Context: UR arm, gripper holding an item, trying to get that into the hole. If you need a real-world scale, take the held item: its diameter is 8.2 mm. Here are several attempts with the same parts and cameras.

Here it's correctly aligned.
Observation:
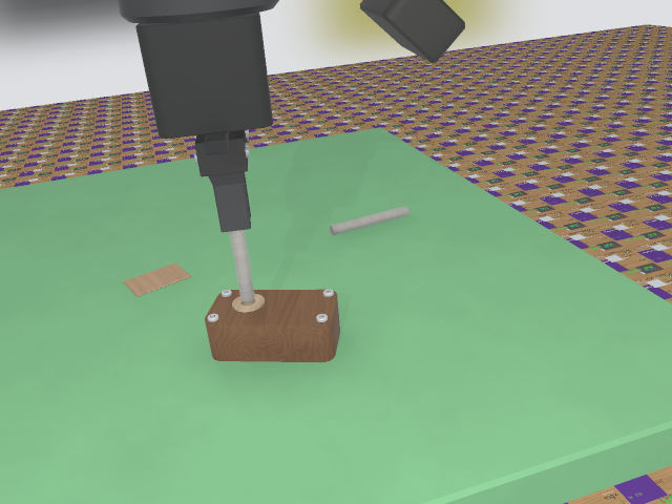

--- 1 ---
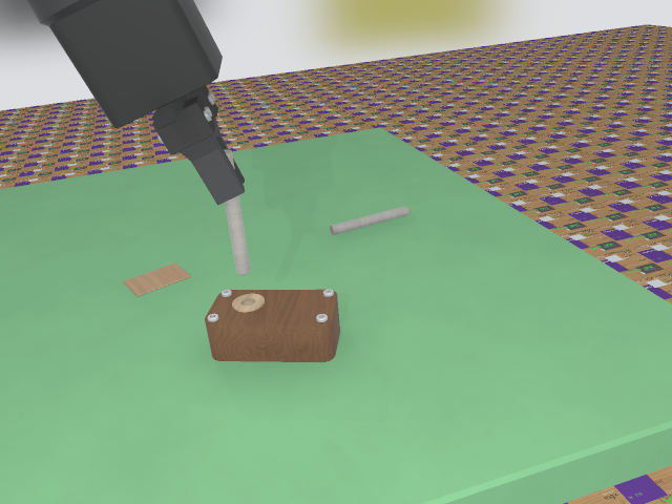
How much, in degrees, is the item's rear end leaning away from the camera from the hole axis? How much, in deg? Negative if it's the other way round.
0
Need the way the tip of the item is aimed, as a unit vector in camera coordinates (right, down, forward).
[0.08, 0.89, 0.44]

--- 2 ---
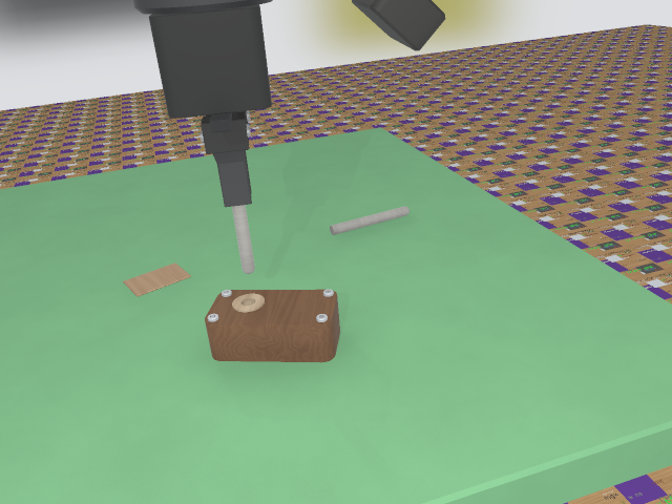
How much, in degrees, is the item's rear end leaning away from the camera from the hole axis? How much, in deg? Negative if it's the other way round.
0
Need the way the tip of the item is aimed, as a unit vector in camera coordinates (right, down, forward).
[0.08, 0.89, 0.44]

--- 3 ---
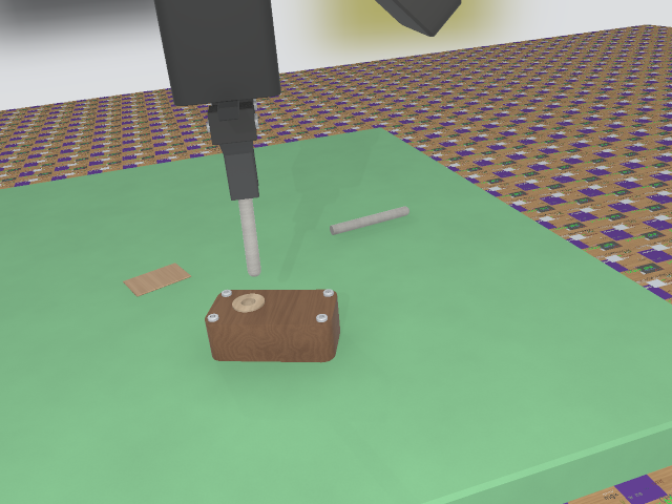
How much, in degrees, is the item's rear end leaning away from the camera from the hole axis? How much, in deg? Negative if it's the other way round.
12
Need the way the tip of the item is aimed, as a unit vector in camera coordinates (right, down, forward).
[0.09, 0.96, 0.25]
